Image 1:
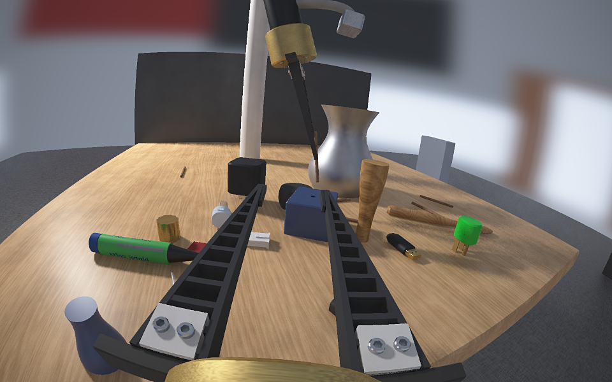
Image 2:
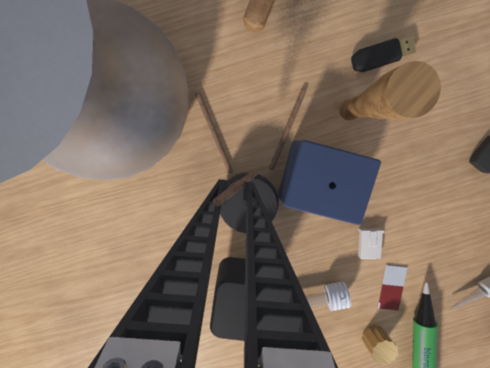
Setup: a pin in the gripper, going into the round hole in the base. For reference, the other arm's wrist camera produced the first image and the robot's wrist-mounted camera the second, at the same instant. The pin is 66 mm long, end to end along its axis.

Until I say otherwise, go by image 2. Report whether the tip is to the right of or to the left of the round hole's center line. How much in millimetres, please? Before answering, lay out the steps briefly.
Tip at (254, 172), round hole at (332, 185)
Gap along the axis ≈ 0.7 mm
Pushed straight in, it lands at (254, 172)
Its miss has a component of 78.0 px to the left
Scale that way ≈ 1.46 px/mm
Offset = 78.0 / 1.46 = 53.4 mm
Final answer: left, 53.4 mm
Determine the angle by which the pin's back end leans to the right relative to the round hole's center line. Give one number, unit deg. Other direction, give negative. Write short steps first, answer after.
Tip at (254, 172)
50 mm back along its center line: (228, 193)
If it were straight, that would be at (260, 182)
The difference has a component of 31.3 px to the left
At about 1.96 px/mm, that's 31.3 / 1.96 = 16.0 mm
Its back end leans asin(16.0 / 50) = 19° that way, so its tip points to the right
Final answer: -19
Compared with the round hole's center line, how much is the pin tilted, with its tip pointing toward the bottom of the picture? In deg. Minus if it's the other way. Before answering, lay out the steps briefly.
Tip at (254, 172)
50 mm back along its center line: (228, 193)
If it were straight, that would be at (260, 182)
The difference has a component of 11.3 px toward the bottom of the picture
At about 1.94 px/mm, that's 11.3 / 1.94 = 5.8 mm
Its back end leans asin(5.8 / 50) = 7° that way, so its tip points toward the top of the picture
Final answer: -7
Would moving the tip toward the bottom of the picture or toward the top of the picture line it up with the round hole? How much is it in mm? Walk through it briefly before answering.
Tip at (254, 172), round hole at (332, 185)
Gap along the axis ≈ 0.7 mm
Pushed straight in, it lands at (254, 172)
Its miss has a component of 13.4 px toward the top of the picture
Scale that way ≈ 1.46 px/mm
Offset = 13.4 / 1.46 = 9.2 mm
Final answer: down, 9.2 mm
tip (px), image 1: (317, 182)
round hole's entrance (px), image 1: (313, 196)
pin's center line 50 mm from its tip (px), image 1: (315, 143)
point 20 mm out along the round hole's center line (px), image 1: (315, 178)
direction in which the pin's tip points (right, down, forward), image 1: [0.04, 1.00, 0.00]
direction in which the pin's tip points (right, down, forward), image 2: [0.29, -0.26, 0.92]
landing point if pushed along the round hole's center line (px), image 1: (317, 182)
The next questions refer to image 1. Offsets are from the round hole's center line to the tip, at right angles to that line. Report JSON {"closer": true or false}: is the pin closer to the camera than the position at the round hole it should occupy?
{"closer": false}
